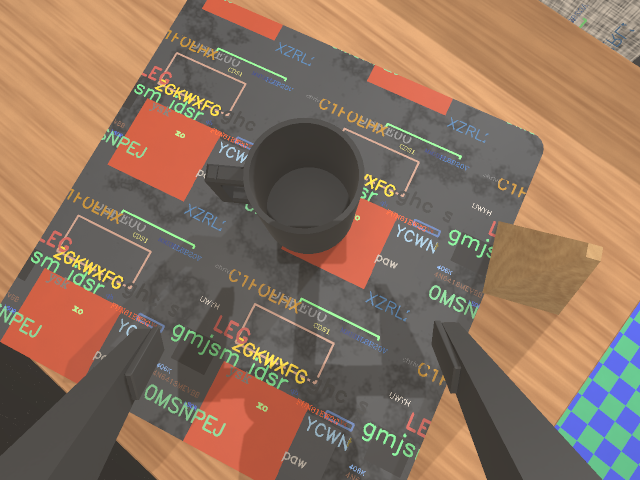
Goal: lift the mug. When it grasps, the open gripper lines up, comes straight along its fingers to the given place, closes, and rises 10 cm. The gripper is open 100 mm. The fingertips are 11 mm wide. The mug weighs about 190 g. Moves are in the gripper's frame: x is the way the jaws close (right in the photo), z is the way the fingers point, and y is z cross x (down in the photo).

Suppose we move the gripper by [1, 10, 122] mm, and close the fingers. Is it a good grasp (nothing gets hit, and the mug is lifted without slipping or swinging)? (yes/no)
no
